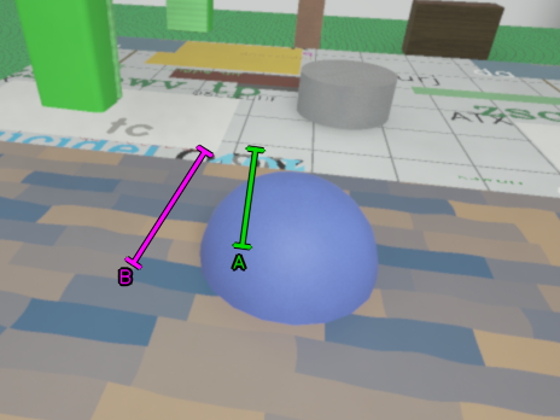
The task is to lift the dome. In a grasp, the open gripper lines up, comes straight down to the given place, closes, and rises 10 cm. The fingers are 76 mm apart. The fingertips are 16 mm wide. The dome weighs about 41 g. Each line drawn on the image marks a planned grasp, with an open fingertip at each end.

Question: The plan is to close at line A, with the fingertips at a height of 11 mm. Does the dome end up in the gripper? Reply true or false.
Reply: false
